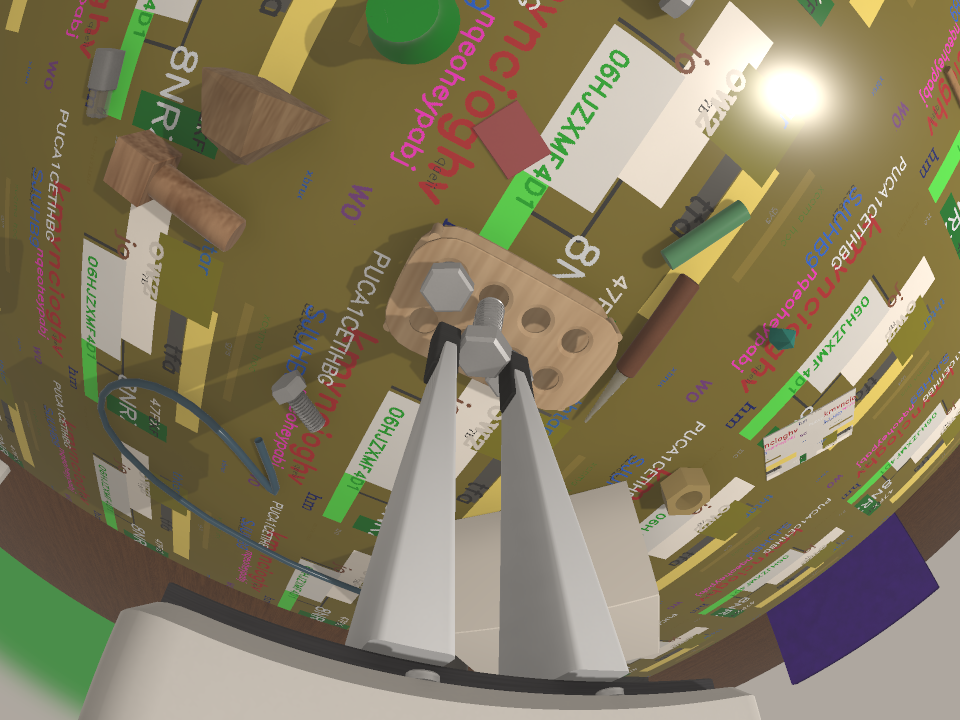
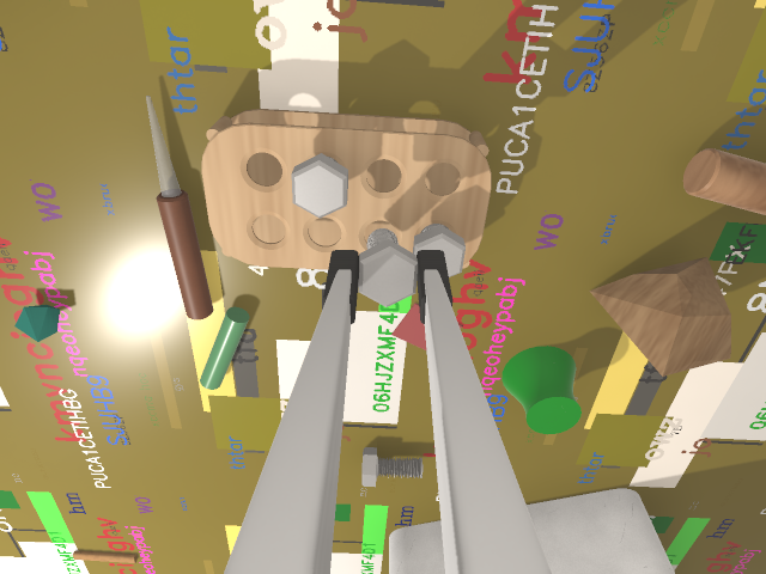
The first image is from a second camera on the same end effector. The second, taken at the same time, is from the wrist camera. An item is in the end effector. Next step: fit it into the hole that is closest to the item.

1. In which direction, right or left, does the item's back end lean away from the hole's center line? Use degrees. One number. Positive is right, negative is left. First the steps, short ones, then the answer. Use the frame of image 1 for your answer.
Tip at (491, 308)
30 mm back along its center line: (482, 352)
If it were straight, that would be at (492, 344)
The difference has a component of 11.3 px left
At about 2.73 px/mm, that's 11.3 / 2.73 = 4.1 mm
Its back end leans asin(4.1 / 30) = 8° that way, so its tip points right
Answer: -8

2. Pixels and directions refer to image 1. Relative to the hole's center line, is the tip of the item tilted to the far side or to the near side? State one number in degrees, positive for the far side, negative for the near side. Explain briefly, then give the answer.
Tip at (491, 308)
30 mm back along its center line: (482, 352)
If it were straight, that would be at (492, 344)
The difference has a component of 7.4 px to the far side
At about 2.34 px/mm, that's 7.4 / 2.34 = 3.2 mm
Its back end leans asin(3.2 / 30) = 6° that way, so its tip points to the near side
Answer: -6
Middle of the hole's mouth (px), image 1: (493, 299)
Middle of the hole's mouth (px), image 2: (380, 236)
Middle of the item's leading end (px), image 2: (382, 242)
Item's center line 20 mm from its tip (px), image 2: (385, 262)
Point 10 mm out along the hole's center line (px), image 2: (380, 249)
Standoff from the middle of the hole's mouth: 7.1 mm
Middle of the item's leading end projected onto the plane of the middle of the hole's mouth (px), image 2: (382, 233)
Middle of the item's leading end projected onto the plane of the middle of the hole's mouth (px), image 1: (490, 301)
